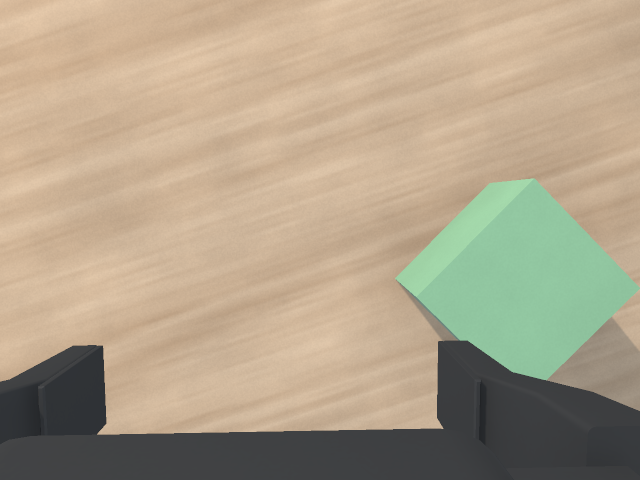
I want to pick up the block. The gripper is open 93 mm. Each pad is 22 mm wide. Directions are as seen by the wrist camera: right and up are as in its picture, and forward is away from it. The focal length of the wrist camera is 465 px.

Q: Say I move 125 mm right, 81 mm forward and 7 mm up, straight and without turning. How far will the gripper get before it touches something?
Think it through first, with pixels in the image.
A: Path of the gripper's tip: [272, 382] to [565, 313]
Height above the table: 76 mm to -1 mm
After 68 mm, a finger hits the block at [571, 311].
Answer: About 68 mm
